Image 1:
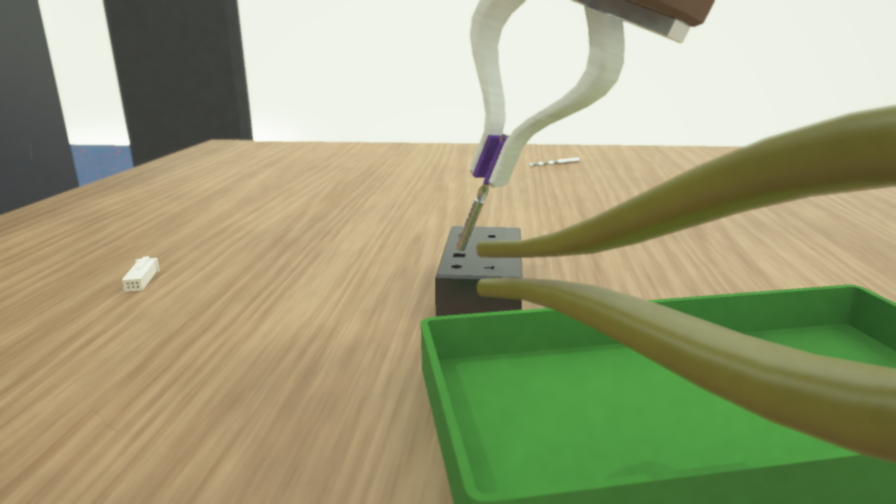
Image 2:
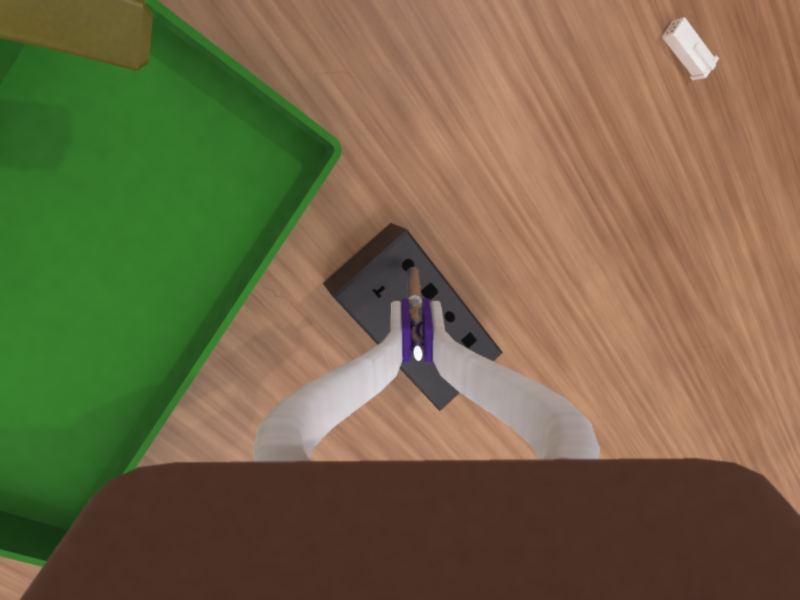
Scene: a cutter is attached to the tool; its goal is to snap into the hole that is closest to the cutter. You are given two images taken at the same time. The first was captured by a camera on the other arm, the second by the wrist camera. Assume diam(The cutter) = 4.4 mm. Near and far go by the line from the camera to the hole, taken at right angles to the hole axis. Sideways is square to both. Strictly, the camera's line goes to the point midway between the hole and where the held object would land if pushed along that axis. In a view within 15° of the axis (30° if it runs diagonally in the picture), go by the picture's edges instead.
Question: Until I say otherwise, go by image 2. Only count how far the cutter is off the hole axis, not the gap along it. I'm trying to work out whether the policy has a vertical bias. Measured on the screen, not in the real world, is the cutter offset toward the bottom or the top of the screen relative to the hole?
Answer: Bottom

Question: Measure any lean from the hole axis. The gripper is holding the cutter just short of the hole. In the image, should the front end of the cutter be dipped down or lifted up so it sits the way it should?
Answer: down

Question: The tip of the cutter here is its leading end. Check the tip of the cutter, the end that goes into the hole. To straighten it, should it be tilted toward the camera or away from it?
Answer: Toward the camera

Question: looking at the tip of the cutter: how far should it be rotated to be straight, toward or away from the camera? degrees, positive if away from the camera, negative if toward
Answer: -10°

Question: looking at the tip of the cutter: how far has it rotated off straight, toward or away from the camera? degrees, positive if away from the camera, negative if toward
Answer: +10°
